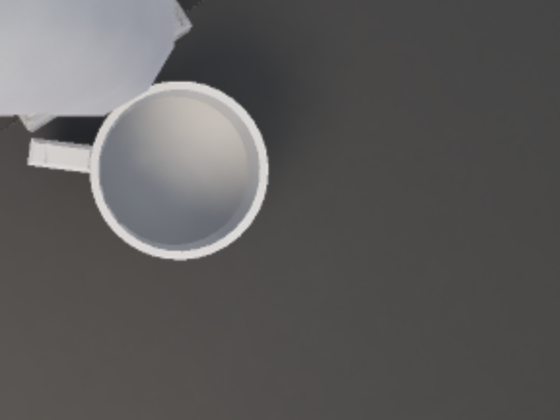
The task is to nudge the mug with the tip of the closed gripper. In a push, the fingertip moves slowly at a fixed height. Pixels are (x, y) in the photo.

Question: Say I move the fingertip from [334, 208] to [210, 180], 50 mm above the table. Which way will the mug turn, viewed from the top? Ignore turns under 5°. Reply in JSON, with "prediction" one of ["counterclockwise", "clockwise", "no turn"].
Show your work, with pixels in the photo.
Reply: In the photo, it goes mostly left.
The center of mass is at [163, 168].
The push's line passes through the center of mass.
Pushing left, through the center of mass, slides it with almost no turn.
Answer: {"prediction": "no turn"}
